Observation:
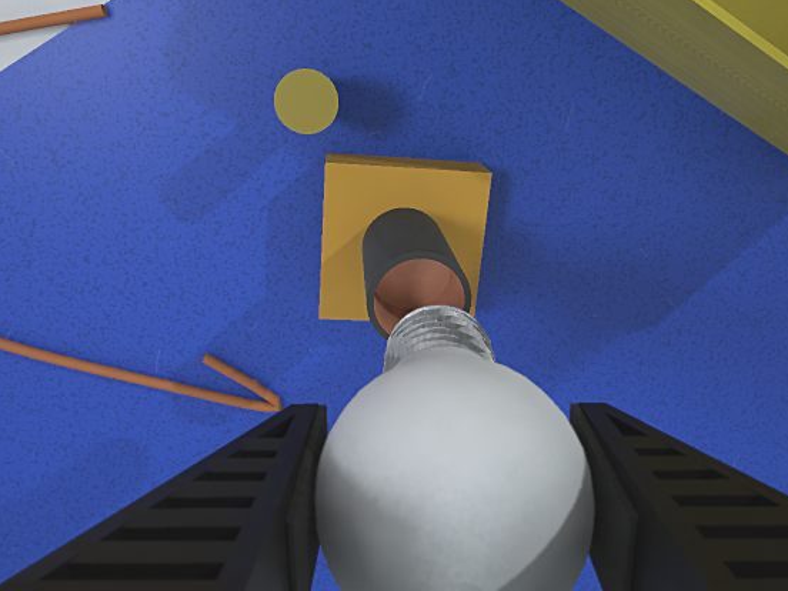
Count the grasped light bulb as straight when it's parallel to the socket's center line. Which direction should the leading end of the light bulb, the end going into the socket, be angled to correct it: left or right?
left

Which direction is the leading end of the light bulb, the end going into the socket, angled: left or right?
right

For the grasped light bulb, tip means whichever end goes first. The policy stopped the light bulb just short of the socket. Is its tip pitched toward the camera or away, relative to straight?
Its tip is pitched away from the camera.

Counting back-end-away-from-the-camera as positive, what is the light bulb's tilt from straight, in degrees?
-5 degrees

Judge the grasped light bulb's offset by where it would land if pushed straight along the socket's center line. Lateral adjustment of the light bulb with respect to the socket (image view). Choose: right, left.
Left
